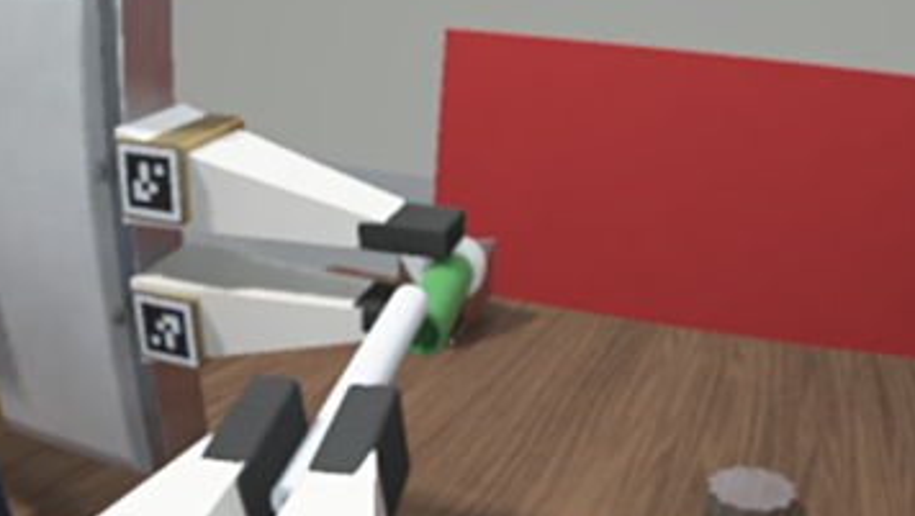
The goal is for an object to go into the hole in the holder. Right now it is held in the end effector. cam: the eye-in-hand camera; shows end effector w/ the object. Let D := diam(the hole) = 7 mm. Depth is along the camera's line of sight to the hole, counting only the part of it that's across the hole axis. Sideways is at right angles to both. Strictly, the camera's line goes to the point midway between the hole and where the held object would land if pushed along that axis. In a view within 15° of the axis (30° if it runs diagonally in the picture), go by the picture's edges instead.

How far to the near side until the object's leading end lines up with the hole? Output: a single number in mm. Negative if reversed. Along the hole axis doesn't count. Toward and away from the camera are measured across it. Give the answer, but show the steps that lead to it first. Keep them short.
Leading end at (411, 302), hole at (419, 333)
Gap along the axis ≈ 0.2 mm
Pushed straight in, it lands at (411, 302)
Its miss has a component of 23.4 px to the near side
Scale that way ≈ 4.92 px/mm
Offset = 23.4 / 4.92 = 4.8 mm
=> -4.8

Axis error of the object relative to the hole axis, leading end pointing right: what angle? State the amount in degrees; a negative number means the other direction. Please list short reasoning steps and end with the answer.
Leading end at (411, 302)
20 mm back along its center line: (381, 353)
If it were straight, that would be at (379, 356)
The difference has a component of 0.5 px right
At about 6.58 px/mm, that's 0.5 / 6.58 = 0.1 mm
Its rear end leans asin(0.1 / 20) = 0° that way
=> 0
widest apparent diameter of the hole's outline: 40 px
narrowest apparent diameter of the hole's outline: 34 px
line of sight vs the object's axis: 27°
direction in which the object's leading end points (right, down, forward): [0.01, -0.20, 0.98]
